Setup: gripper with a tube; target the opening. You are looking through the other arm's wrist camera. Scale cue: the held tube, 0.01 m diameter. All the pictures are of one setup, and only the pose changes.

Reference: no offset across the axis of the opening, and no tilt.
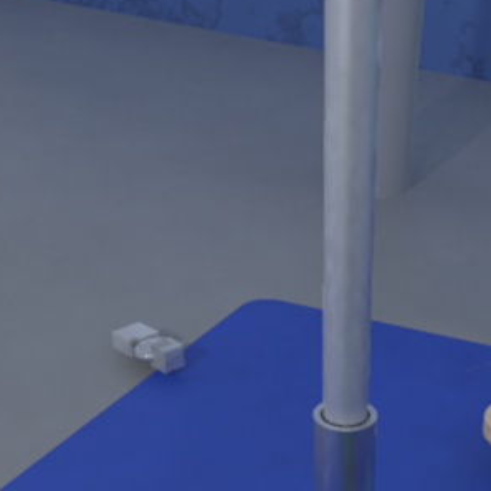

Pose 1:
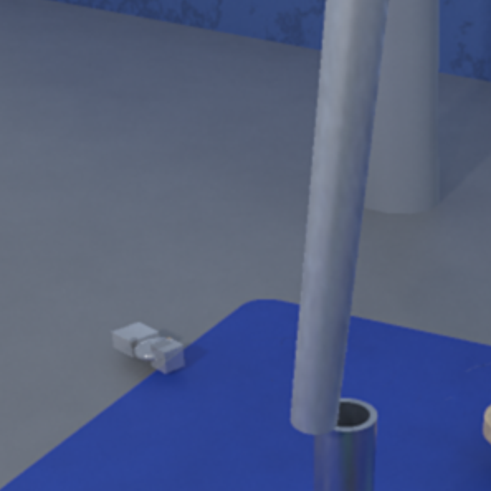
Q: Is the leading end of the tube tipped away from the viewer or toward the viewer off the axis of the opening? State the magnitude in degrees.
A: away, 4°
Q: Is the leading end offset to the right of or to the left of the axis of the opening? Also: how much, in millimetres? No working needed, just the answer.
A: left, 7 mm
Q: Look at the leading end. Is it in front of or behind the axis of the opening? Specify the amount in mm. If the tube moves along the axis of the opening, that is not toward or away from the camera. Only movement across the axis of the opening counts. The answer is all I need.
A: in front, 8 mm
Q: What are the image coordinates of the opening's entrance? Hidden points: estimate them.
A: (345, 414)
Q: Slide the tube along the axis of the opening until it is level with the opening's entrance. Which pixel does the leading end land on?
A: (313, 433)
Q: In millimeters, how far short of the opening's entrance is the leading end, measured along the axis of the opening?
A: 3 mm

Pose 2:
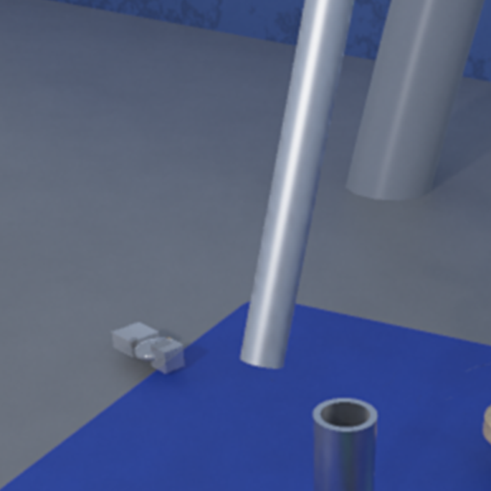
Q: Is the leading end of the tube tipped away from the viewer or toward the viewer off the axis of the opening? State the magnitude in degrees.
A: toward, 17°
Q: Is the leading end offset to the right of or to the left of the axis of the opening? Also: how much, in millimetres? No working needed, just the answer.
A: left, 19 mm
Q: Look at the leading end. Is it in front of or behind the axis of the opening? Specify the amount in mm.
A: behind, 16 mm
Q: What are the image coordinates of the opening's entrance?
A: (345, 414)
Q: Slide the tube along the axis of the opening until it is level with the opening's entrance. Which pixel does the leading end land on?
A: (262, 380)
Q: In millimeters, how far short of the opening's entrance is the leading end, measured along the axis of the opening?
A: 5 mm

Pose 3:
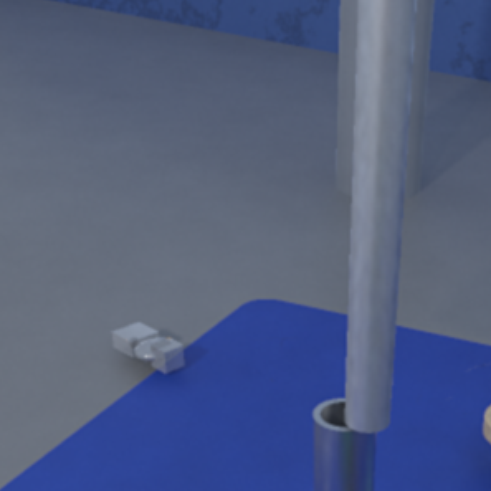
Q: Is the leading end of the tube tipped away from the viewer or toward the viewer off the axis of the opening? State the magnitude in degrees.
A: away, 1°
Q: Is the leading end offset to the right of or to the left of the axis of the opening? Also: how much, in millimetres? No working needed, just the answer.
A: right, 5 mm
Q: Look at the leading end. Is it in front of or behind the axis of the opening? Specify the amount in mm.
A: in front, 3 mm
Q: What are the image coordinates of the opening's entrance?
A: (345, 414)
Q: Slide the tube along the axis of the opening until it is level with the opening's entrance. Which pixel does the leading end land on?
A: (367, 423)
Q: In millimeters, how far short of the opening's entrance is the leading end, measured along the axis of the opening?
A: 1 mm

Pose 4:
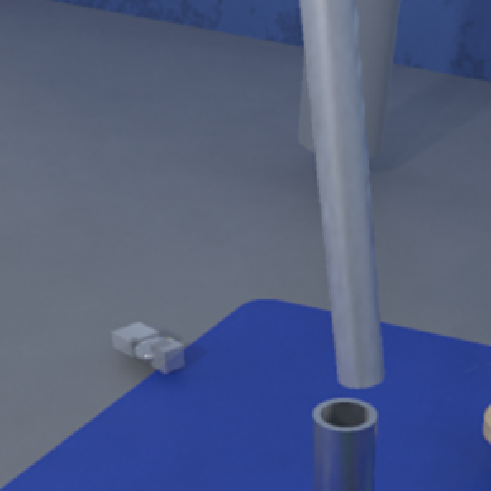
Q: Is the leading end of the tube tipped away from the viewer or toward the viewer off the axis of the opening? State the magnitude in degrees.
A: toward, 4°
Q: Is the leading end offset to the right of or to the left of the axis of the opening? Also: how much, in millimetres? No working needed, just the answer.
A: right, 3 mm
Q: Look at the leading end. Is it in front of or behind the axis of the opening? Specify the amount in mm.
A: in front, 3 mm
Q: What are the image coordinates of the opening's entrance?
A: (345, 414)
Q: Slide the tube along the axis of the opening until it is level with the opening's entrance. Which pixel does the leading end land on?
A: (360, 420)
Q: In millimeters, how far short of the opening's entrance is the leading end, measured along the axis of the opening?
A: 11 mm

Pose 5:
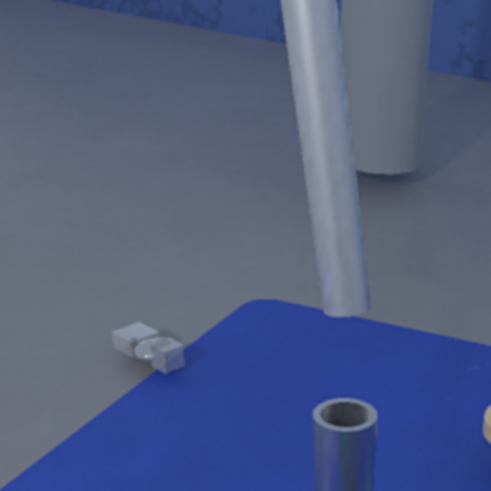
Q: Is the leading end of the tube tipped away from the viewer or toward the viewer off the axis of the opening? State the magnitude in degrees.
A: toward, 6°
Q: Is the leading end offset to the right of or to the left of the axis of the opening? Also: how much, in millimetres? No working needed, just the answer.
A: 0 mm
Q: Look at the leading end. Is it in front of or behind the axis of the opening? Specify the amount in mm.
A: 0 mm
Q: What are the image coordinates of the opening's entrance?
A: (345, 414)
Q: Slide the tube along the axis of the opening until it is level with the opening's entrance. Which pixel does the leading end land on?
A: (345, 414)
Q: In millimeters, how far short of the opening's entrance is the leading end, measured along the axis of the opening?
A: 26 mm

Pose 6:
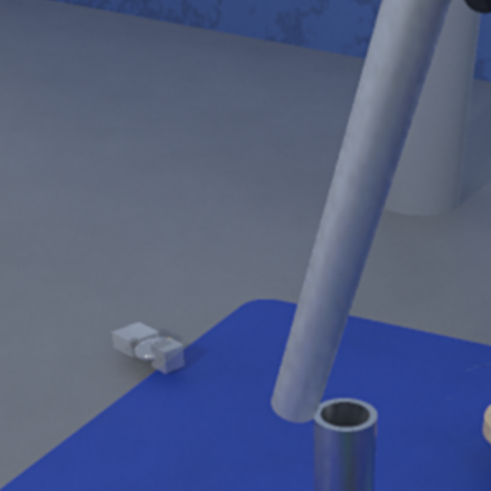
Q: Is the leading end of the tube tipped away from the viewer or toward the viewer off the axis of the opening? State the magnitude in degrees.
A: away, 13°
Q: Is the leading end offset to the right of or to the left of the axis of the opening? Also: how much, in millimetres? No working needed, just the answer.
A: left, 11 mm
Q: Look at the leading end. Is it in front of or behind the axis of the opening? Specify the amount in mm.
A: in front, 6 mm
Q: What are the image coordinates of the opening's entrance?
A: (345, 414)
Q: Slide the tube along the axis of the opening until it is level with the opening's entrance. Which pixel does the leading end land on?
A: (294, 428)
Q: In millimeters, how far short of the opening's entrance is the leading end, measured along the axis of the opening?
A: 6 mm

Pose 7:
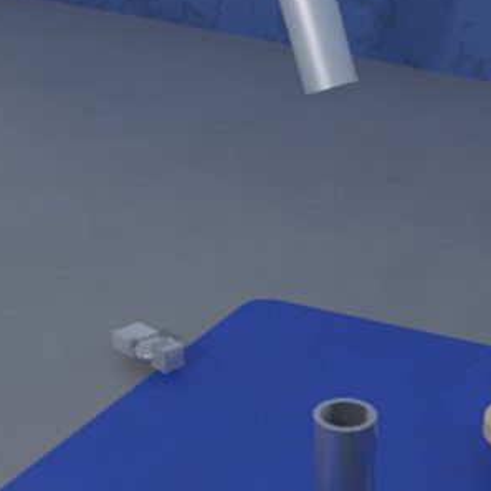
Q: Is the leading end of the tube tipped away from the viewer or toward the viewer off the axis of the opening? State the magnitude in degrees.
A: toward, 14°
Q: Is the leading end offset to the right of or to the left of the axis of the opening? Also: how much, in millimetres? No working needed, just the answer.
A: left, 4 mm
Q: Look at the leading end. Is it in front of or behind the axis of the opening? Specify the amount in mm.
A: behind, 3 mm
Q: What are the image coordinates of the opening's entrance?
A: (345, 414)
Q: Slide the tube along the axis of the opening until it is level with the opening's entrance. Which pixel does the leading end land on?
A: (329, 407)
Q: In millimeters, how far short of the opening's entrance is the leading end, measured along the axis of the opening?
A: 69 mm
